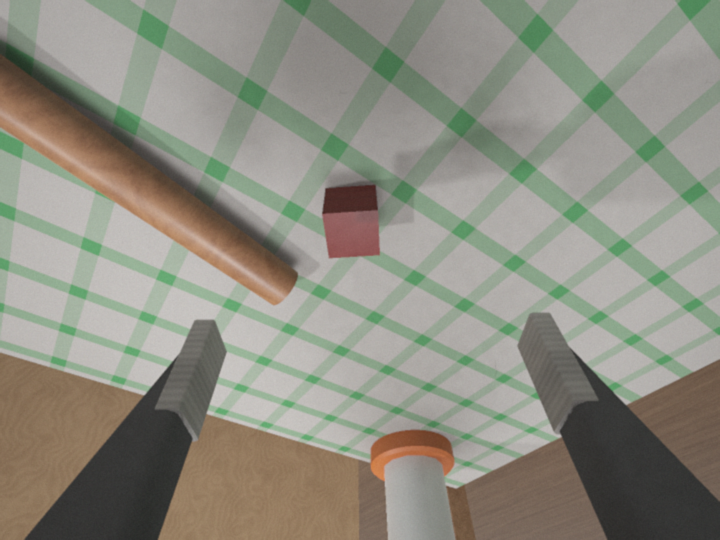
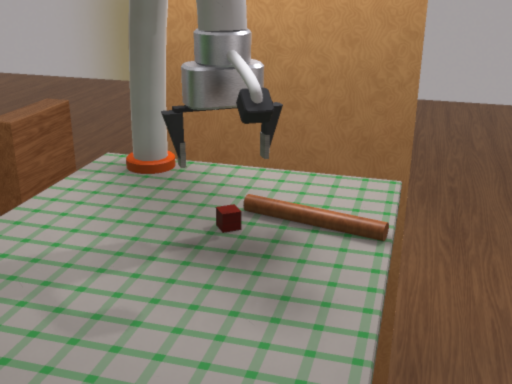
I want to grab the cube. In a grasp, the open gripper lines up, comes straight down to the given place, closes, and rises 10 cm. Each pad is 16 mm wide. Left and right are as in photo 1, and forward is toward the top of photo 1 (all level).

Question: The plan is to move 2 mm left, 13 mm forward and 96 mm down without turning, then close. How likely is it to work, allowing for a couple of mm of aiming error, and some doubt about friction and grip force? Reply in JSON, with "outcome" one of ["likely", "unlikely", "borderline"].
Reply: {"outcome": "borderline"}
